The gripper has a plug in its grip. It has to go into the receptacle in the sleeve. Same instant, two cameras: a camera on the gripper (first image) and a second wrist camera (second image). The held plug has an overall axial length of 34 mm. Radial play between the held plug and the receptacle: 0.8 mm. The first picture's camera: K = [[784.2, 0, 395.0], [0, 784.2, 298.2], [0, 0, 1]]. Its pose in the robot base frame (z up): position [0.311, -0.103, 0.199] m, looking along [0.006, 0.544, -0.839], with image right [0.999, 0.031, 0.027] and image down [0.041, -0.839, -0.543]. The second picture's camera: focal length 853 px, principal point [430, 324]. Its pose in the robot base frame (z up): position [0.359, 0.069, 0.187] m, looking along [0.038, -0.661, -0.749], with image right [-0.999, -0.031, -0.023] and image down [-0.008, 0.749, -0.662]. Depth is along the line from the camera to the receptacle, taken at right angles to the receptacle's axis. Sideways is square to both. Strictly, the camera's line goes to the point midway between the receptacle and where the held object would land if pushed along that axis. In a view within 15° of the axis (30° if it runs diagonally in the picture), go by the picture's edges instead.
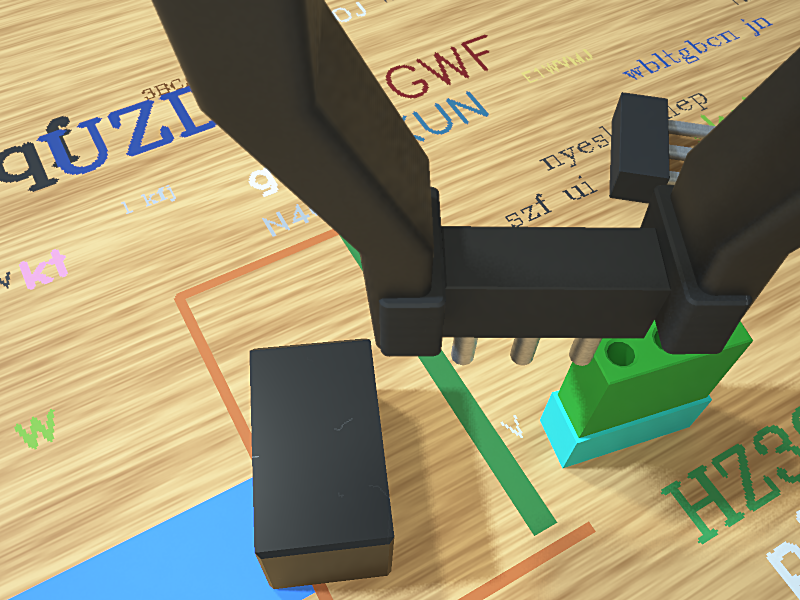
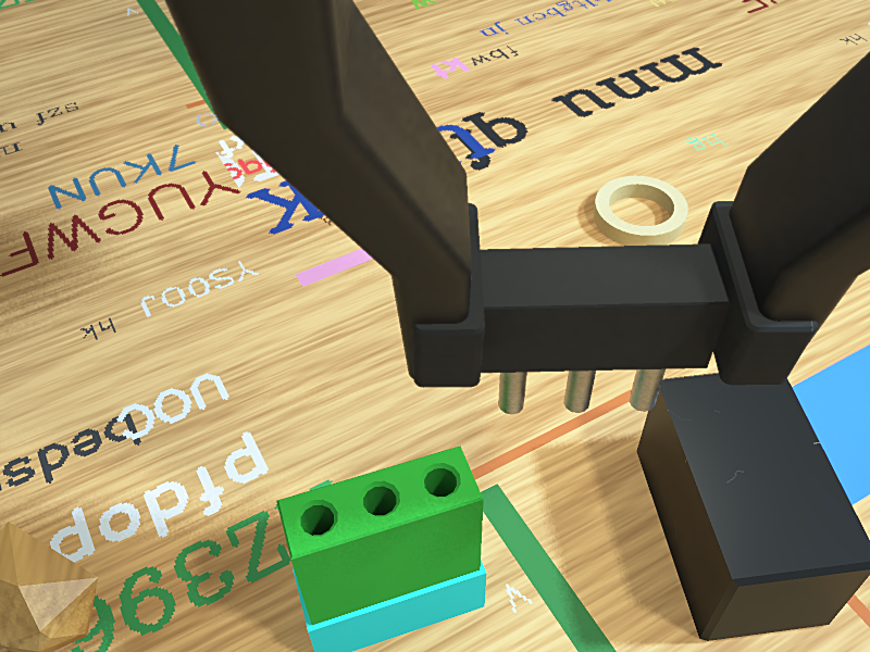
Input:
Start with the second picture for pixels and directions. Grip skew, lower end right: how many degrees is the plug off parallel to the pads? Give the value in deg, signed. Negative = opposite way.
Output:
1
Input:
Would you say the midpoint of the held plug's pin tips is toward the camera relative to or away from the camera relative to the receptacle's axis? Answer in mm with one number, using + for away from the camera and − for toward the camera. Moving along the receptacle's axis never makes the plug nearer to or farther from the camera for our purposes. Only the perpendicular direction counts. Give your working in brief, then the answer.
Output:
The second picture: lower end at [576, 402], receptacle at [379, 498]
The first picture: lower end at [521, 355], receptacle at [669, 338]
Let g be the gap along the axis, d the offset away from the second picture's camera, and s the offset to the right in the second picture
s ≈ 35.7 mm
In the second picture it looks 12.0 mm out along the axis: 0.5 g + 0.84 d - 0.19 s = 12.0
In the first picture it looks -17.9 mm out along the axis: 0.59 g - 0.68 d - 0.44 s = -17.9
Solving: g = 13.1 mm, d = 14.6 mm
Answer: 14.6
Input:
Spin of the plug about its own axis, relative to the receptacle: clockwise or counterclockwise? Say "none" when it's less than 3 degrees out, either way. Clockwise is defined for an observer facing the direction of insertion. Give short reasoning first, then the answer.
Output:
Across its lower end, its midline runs from [499, 404] to [653, 400]
Matched to the receptacle, that would run from [504, 423] to [645, 381]
So it's rolled about 18° clockwise
Answer: Clockwise
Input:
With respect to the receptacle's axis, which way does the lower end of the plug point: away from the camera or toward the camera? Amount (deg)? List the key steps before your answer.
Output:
If it were straight, the plug would be seen about 37° from end-on
It's seen about 37° from end-on
Its rear end leans 37 - 37 = 0°
Answer: 0 degrees
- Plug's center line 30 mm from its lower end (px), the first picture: [550, 268]
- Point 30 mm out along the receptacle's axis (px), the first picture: [718, 260]
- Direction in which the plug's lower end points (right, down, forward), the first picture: [-0.03, 0.55, 0.83]
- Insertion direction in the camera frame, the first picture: [-0.03, 0.54, 0.84]
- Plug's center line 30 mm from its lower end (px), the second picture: [597, 290]
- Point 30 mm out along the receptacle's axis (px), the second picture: [366, 403]
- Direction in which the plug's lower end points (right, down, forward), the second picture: [0.02, 0.66, 0.76]
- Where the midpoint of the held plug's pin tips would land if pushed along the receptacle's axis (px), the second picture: [569, 441]
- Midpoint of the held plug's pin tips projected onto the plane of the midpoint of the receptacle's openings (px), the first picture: [511, 384]
